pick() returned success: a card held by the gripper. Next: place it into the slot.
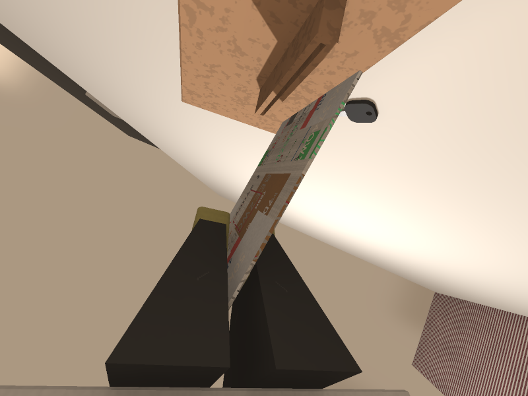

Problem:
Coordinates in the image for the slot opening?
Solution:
[283, 89]

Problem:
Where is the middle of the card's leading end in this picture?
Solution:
[309, 104]

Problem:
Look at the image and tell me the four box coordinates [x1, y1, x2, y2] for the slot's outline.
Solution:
[260, 44, 324, 115]

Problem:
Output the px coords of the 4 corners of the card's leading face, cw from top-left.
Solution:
[283, 120], [356, 71], [359, 74], [285, 122]

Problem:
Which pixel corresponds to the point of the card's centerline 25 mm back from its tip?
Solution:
[273, 169]

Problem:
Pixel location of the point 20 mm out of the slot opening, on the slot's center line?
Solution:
[272, 139]

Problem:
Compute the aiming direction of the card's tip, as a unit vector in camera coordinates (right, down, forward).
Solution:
[0.49, -0.87, 0.04]

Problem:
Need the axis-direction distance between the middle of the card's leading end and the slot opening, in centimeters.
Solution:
0.92

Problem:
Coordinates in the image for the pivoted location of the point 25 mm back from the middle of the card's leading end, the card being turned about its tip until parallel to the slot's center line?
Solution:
[294, 177]

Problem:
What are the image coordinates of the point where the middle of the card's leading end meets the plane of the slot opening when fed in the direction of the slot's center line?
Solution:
[315, 79]

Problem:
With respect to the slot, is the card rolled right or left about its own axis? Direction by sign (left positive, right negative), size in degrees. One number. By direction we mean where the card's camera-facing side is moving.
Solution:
1.5

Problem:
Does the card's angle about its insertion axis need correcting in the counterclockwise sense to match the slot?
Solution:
No.

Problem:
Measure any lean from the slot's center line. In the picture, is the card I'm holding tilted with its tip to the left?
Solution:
No

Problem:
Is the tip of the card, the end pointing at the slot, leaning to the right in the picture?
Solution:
Yes

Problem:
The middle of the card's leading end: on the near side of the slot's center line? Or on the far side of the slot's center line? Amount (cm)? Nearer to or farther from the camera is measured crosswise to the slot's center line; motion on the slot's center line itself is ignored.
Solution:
1.00 cm to the near side

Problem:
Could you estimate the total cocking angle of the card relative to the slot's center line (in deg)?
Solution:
17.5
